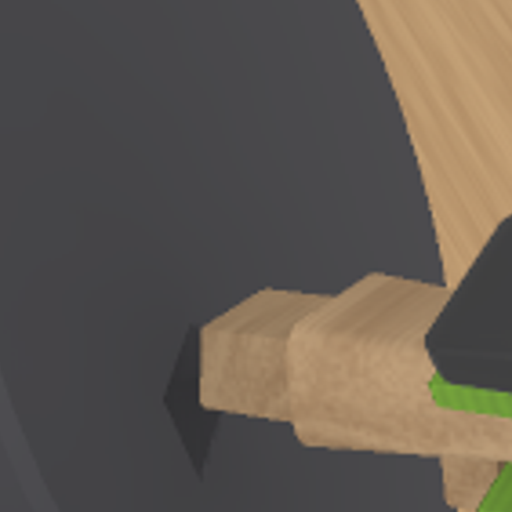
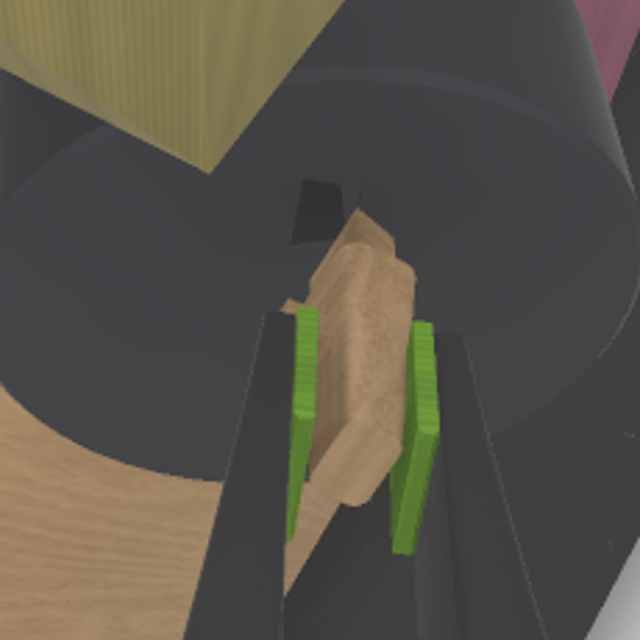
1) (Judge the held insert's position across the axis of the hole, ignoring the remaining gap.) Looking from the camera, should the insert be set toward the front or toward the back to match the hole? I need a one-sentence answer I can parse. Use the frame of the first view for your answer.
It should be set toward the back.
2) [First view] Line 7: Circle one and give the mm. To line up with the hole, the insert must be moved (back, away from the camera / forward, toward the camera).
Back, away from the camera, 1.4 mm
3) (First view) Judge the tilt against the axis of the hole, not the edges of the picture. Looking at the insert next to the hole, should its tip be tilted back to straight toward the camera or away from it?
Its tip should be tilted back toward the camera.
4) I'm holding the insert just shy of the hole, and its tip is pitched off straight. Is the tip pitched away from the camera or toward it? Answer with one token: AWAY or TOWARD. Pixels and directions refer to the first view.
AWAY
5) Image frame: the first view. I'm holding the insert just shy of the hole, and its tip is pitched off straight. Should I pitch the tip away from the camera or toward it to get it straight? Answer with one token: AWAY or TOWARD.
TOWARD
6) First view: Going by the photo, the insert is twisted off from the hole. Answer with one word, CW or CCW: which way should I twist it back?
CCW
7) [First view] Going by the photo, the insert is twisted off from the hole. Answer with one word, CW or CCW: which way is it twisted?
CW
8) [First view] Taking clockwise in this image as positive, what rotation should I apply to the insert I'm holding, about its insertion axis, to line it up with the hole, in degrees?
-21°
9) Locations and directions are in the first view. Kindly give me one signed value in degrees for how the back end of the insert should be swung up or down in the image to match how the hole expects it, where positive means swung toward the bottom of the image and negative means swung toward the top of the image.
-17°
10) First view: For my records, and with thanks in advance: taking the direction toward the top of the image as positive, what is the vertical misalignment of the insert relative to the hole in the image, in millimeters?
+3.1 mm
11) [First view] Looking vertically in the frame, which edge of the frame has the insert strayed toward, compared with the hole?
The top edge
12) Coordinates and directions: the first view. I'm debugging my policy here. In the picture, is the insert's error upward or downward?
Upward
